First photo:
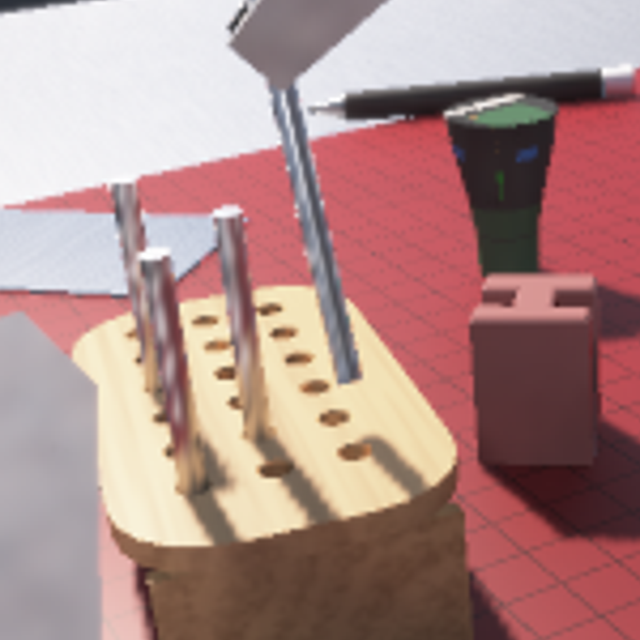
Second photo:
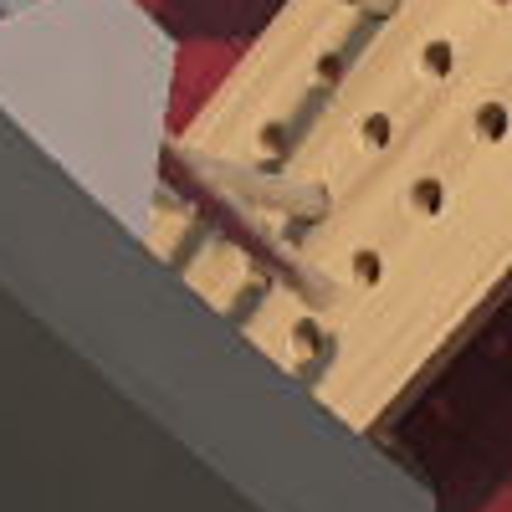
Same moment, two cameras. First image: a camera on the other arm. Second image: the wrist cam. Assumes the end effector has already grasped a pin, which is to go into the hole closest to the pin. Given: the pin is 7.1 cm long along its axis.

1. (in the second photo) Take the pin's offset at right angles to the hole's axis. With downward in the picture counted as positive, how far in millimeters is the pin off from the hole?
+4.2 mm
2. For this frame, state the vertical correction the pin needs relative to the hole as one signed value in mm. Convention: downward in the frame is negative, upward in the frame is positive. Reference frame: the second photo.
+4.2 mm
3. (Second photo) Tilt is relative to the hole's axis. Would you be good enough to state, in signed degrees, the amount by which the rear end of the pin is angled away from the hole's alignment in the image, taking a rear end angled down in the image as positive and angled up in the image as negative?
-16°
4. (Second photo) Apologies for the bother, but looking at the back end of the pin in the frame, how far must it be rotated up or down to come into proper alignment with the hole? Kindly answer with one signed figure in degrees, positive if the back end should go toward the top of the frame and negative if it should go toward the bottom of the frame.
-16°
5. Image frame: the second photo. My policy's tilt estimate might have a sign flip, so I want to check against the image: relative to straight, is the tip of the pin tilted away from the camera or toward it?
The tip is tilted away from the camera.
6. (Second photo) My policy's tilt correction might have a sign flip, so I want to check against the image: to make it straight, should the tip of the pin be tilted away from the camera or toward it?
The tip should be tilted toward the camera.
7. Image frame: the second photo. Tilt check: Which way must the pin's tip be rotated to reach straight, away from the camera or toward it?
The tip must be rotated 8° toward the camera.
